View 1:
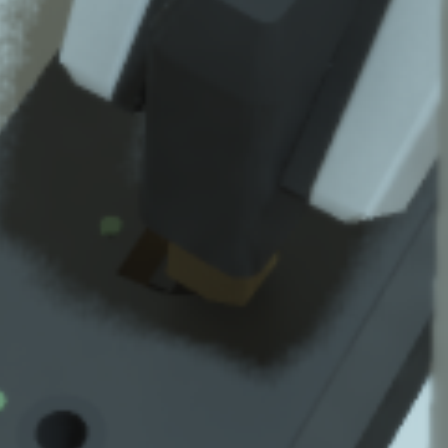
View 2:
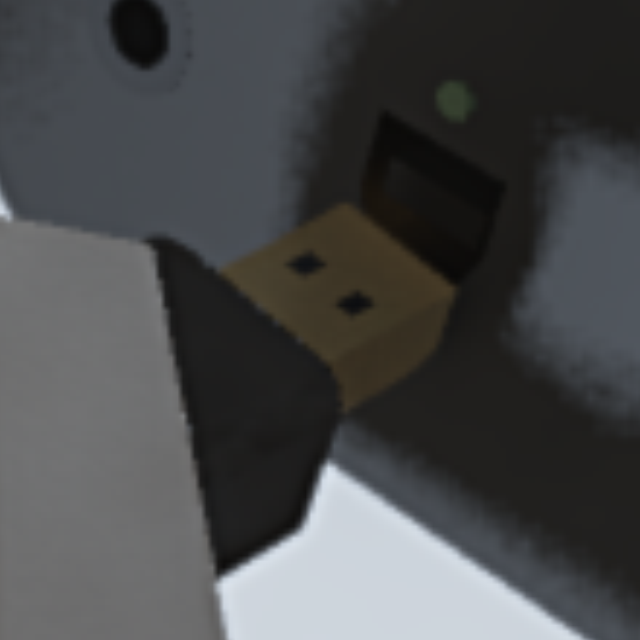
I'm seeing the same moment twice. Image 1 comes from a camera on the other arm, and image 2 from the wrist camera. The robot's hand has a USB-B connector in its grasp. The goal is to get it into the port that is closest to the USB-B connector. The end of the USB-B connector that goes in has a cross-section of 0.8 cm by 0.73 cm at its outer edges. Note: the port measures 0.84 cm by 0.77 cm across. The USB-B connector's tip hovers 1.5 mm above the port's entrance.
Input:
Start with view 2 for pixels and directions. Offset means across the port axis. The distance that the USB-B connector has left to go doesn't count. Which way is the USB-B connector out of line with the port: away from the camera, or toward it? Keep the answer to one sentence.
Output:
It is out of line away from the camera.
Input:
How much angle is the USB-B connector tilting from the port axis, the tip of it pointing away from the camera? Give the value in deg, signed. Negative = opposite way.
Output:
-6
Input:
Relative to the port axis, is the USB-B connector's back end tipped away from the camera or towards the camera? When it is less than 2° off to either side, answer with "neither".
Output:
away
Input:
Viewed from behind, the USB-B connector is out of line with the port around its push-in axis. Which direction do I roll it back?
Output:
Counterclockwise
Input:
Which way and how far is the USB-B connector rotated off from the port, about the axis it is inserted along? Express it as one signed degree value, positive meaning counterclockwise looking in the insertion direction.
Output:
-5°
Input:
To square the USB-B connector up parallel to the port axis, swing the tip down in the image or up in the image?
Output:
down
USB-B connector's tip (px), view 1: [225, 264]
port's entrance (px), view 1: [176, 255]
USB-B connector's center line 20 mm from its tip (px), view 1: [240, 144]
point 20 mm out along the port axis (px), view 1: [169, 119]
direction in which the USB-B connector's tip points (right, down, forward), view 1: [-0.10, 0.50, 0.86]
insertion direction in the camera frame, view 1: [-0.03, 0.57, 0.82]
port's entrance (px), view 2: [424, 208]
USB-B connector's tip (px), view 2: [386, 295]
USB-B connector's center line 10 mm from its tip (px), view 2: [257, 367]
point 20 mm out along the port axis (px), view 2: [175, 327]
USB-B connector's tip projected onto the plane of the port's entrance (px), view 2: [404, 286]
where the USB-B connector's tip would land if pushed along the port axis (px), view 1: [226, 274]
